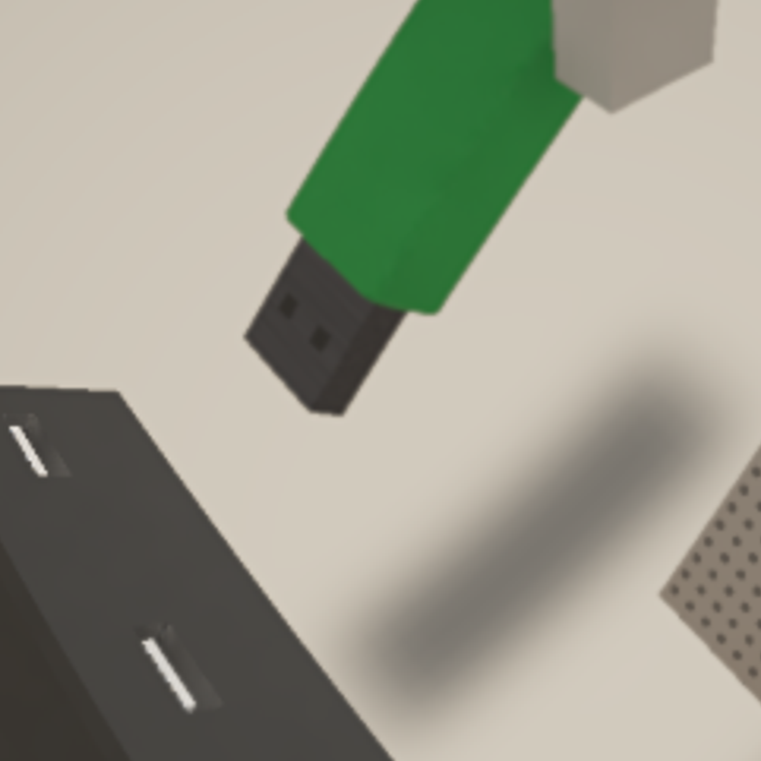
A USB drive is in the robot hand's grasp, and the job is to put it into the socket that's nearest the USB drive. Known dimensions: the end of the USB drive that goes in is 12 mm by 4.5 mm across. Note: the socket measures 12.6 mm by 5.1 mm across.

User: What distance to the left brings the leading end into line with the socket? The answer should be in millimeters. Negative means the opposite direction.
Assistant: -4

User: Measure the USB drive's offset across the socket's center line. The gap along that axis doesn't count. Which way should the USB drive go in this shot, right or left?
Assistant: It should go right.

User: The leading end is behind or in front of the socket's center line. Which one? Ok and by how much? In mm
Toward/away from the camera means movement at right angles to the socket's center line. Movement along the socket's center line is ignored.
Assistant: In front, 1 mm

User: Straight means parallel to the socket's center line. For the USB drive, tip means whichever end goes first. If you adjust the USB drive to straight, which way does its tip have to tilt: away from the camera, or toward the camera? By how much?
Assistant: Away from the camera, 3 degrees

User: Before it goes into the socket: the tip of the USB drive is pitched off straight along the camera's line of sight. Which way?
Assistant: Toward the lens
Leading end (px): (290, 377)
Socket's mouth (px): (177, 666)
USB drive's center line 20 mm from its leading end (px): (405, 190)
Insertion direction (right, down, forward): [-0.55, 0.72, 0.42]
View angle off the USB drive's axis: 69°
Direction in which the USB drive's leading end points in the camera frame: [-0.55, 0.74, 0.38]
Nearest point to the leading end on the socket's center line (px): (335, 398)
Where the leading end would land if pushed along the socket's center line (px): (138, 651)
